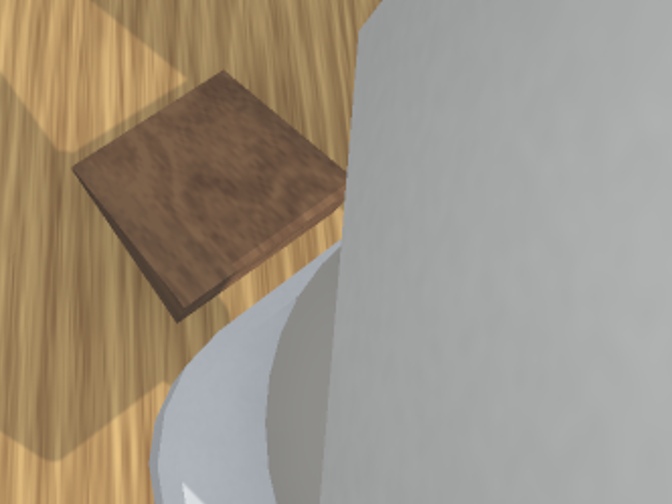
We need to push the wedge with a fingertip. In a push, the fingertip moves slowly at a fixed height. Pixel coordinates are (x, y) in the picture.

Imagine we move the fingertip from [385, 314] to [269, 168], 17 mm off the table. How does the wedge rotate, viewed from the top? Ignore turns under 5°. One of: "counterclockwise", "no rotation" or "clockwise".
counterclockwise

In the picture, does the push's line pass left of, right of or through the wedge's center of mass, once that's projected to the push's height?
Right of it

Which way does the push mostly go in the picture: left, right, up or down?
up
